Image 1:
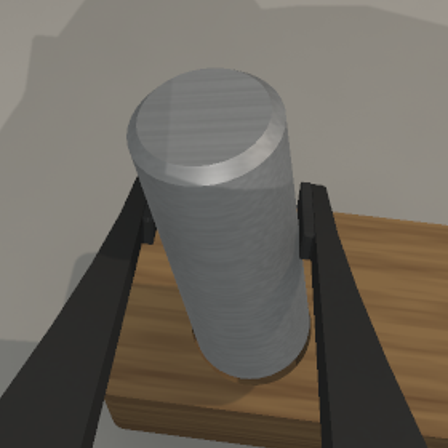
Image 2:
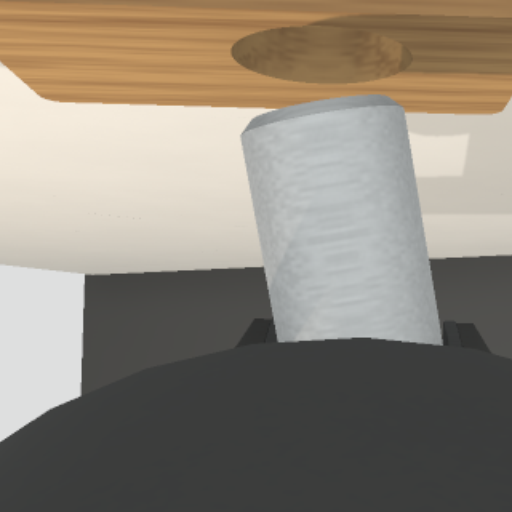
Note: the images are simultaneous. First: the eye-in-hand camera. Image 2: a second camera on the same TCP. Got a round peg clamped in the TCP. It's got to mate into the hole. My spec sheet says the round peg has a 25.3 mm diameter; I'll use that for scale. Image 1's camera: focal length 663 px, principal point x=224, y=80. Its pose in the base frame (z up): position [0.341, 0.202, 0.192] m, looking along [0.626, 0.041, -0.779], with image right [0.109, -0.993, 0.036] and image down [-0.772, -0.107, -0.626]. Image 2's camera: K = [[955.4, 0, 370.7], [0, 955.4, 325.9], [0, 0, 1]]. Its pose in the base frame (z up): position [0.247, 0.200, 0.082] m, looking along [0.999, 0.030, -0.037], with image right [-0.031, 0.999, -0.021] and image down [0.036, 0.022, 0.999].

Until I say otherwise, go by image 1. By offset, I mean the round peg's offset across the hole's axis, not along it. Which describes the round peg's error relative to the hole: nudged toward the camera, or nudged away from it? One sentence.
It's nudged toward the camera.

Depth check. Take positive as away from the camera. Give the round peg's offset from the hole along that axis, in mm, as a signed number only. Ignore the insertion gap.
-4.1

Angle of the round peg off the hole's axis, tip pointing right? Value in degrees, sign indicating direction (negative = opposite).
12

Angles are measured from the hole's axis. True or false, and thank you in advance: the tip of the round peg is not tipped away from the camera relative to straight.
True

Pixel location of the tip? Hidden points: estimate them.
x=252, y=325

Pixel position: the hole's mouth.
x=251, y=321

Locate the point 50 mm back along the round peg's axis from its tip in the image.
x=219, y=183

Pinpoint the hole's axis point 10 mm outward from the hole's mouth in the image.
x=254, y=306

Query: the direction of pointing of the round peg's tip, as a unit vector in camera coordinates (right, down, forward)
[0.14, 0.73, 0.66]

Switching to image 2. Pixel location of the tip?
x=320, y=109

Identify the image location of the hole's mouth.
x=322, y=57

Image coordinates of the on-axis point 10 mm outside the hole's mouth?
x=320, y=120

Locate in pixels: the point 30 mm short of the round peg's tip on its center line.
x=353, y=303

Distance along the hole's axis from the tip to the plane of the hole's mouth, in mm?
9.4 mm

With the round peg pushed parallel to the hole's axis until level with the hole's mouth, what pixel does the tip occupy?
x=321, y=49

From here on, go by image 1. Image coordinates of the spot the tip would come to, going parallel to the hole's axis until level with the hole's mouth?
x=250, y=339
